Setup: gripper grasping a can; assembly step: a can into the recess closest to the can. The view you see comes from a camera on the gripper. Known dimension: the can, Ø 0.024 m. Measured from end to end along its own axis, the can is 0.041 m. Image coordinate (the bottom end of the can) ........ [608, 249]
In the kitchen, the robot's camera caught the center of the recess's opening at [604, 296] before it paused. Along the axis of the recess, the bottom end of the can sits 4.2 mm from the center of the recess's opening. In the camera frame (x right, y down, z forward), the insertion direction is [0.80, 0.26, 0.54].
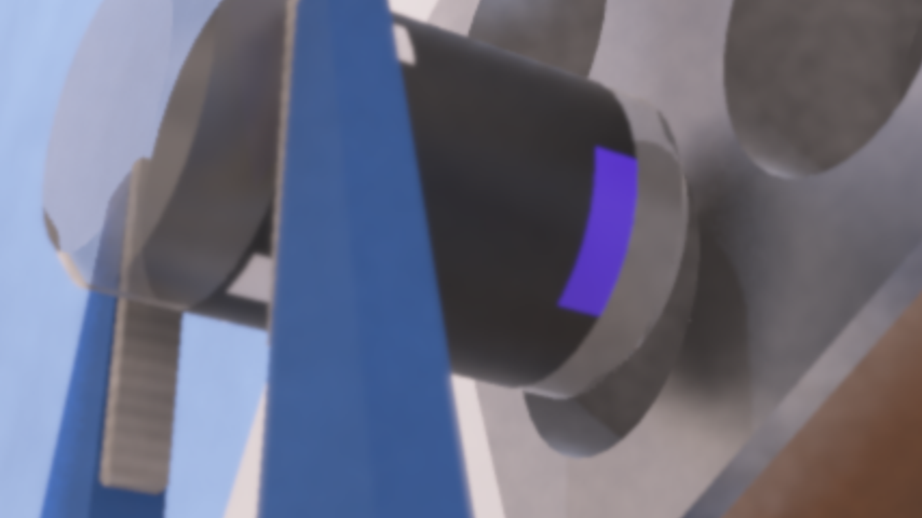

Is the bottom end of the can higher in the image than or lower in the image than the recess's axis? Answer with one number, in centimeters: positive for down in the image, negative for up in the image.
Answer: -0.36

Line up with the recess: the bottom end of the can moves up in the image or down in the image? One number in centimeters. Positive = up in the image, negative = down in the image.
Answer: -0.36

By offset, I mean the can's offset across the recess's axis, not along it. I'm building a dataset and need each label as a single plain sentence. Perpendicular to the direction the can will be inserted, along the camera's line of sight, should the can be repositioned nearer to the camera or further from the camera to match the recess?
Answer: It should be repositioned further from the camera.

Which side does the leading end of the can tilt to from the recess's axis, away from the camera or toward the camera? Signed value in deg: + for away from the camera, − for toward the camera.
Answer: +2

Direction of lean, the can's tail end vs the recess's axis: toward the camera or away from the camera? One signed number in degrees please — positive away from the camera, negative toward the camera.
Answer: -2
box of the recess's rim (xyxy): [519, 140, 699, 458]
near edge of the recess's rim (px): [689, 320]
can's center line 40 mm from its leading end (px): [115, 108]
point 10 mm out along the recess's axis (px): [497, 269]
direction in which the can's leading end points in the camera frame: [0.78, 0.27, 0.57]
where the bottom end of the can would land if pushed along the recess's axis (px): [653, 261]
